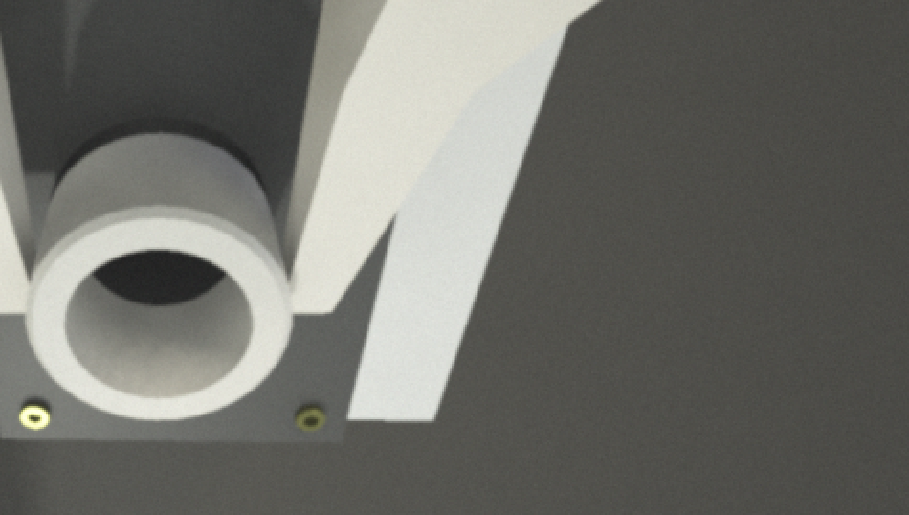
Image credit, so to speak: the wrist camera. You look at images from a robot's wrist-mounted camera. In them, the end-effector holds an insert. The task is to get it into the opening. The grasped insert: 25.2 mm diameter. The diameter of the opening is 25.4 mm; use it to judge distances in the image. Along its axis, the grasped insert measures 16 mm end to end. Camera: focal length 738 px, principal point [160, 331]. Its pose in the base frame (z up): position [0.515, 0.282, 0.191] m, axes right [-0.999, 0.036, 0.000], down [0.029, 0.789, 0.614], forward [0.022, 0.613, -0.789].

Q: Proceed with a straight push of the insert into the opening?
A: Yes. It's lined up and straight, so slide it straight in.

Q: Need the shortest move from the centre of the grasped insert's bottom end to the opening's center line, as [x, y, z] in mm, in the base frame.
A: [0.0, 0.0, 0.0]

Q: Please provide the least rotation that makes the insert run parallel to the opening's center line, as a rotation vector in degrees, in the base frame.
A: [0, 0, 0]
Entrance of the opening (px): [159, 223]
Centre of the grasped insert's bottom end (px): [159, 241]
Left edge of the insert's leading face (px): [45, 241]
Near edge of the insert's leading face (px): [159, 133]
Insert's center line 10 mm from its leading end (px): [158, 293]
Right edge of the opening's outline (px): [269, 223]
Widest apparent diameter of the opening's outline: 221 px
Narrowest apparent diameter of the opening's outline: 194 px
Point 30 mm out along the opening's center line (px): [158, 403]
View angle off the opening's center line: 30 degrees
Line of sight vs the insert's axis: 31 degrees
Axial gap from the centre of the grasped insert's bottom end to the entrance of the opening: 4 mm
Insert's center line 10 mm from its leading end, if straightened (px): [158, 293]
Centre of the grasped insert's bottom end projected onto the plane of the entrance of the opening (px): [159, 223]
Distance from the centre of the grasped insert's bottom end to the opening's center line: 0 mm
